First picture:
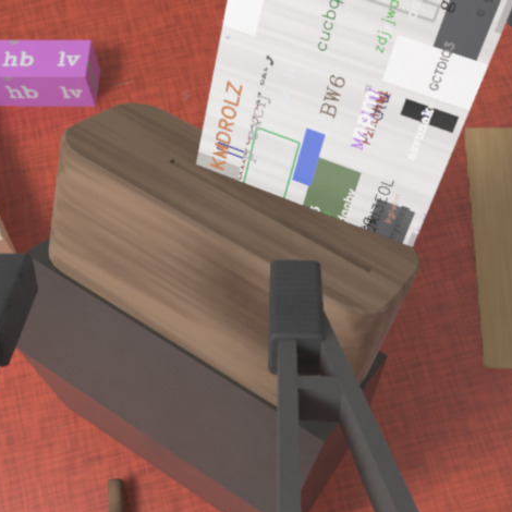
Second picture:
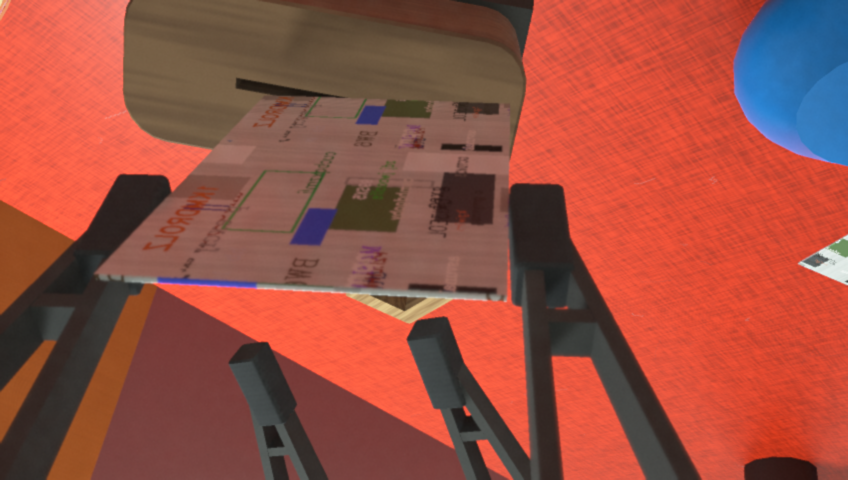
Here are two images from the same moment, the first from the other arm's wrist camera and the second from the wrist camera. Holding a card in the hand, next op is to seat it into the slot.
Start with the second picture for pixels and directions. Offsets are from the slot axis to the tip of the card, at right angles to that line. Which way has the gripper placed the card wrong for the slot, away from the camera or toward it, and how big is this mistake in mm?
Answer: Toward the camera, 4.4 mm.
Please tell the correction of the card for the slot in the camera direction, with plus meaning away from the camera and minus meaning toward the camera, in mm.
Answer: +4.4 mm
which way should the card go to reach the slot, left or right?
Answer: left
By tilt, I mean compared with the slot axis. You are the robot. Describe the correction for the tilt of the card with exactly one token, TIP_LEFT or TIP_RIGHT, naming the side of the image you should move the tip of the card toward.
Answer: TIP_LEFT
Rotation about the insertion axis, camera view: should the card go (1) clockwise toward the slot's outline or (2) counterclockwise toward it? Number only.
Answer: 1
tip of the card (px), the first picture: (302, 204)
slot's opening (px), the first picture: (267, 213)
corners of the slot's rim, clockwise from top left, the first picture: (168, 161), (174, 158), (373, 268), (369, 272)
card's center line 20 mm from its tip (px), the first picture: (325, 126)
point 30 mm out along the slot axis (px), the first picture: (305, 97)
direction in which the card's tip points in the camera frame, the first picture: [-0.20, 0.76, 0.62]
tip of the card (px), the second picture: (386, 101)
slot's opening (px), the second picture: (358, 105)
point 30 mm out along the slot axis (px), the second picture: (340, 151)
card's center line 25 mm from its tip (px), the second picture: (368, 137)
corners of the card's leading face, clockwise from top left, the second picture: (270, 95), (503, 103), (503, 107), (271, 99)
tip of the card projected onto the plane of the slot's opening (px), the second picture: (387, 95)
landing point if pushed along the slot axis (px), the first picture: (296, 219)
